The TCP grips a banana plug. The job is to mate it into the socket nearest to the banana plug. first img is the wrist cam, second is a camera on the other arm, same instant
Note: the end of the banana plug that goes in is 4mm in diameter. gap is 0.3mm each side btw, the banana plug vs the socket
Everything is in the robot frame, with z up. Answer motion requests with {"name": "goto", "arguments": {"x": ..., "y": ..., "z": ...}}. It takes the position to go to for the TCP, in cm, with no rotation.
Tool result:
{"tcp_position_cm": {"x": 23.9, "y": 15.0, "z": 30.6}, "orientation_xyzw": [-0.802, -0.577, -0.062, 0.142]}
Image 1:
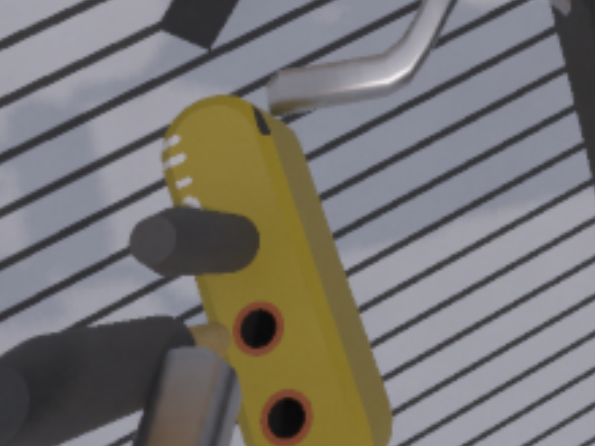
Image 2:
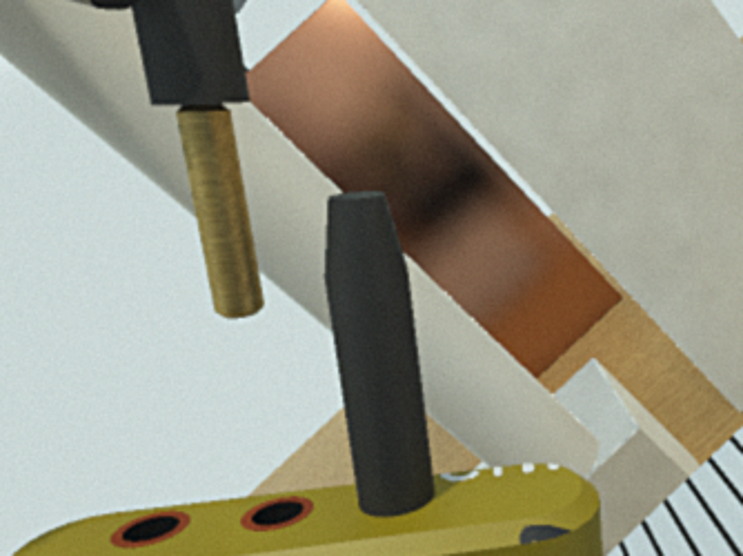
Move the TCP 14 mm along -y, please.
{"name": "goto", "arguments": {"x": 23.9, "y": 13.6, "z": 30.6}}
